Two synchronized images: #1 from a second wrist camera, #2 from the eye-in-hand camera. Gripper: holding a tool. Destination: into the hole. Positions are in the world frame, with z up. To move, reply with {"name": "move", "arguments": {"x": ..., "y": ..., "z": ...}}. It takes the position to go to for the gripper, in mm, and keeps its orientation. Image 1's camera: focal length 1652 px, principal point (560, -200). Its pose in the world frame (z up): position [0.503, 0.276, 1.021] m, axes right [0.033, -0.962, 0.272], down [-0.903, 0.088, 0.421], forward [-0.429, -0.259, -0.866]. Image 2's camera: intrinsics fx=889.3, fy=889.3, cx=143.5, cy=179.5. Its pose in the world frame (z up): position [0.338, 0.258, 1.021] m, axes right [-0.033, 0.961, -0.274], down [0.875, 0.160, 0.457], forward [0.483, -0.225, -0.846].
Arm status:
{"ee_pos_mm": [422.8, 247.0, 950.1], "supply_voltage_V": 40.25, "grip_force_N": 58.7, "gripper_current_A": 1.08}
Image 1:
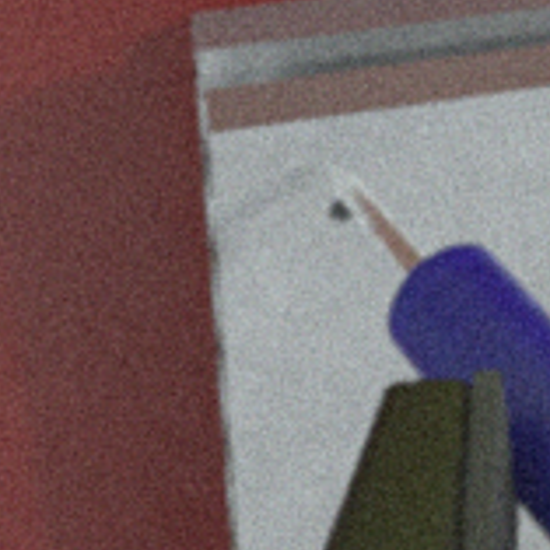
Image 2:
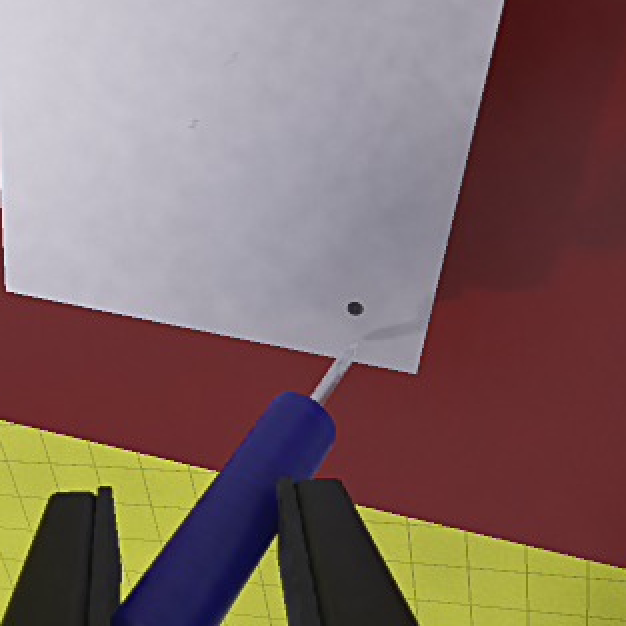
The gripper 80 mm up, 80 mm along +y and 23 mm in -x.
{"name": "move", "arguments": {"x": 399.8, "y": 327.0, "z": 1030.1}}

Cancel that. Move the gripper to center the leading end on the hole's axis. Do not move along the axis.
{"name": "move", "arguments": {"x": 417.5, "y": 246.0, "z": 950.1}}
